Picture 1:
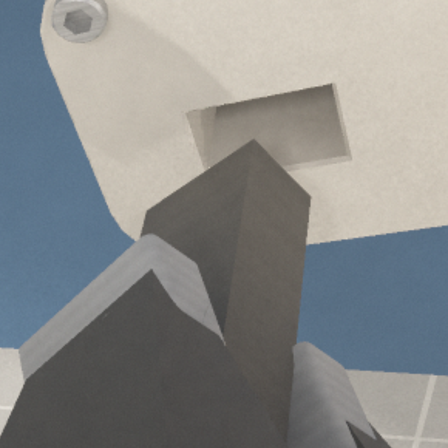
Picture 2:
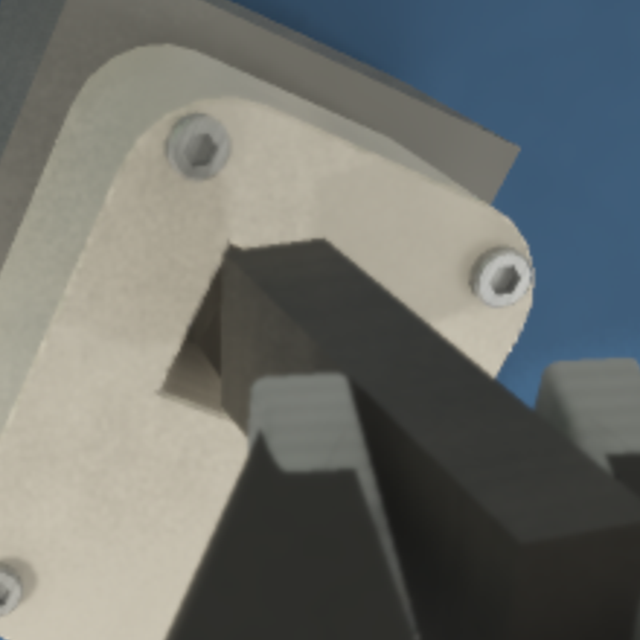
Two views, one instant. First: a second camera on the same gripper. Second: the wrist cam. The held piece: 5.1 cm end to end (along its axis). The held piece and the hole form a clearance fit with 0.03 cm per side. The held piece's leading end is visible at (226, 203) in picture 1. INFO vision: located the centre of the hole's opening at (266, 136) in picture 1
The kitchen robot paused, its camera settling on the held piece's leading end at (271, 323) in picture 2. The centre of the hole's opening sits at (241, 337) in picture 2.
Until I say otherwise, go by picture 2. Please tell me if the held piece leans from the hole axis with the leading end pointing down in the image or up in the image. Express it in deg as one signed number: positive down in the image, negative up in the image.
-3
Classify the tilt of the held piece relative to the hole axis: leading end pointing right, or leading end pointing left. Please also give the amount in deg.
6 degrees left
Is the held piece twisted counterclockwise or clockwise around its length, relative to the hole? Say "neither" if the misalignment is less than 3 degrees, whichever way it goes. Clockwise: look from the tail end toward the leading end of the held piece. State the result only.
counterclockwise
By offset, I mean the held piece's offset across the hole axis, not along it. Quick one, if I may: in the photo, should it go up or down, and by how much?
Down, 4 mm
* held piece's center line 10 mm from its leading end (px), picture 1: (216, 263)
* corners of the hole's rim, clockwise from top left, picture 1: (184, 115), (331, 86), (347, 158), (206, 181)
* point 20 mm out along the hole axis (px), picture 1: (253, 271)
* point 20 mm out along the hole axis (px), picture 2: (302, 419)
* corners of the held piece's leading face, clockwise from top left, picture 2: (222, 251), (323, 237), (317, 391), (220, 406)
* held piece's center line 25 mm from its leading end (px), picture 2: (393, 447)
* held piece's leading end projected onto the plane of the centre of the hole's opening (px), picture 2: (247, 295)
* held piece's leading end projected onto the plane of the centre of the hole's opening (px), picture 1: (232, 152)
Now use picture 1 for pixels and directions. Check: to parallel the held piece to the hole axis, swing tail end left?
no
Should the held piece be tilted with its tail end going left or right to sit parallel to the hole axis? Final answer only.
right
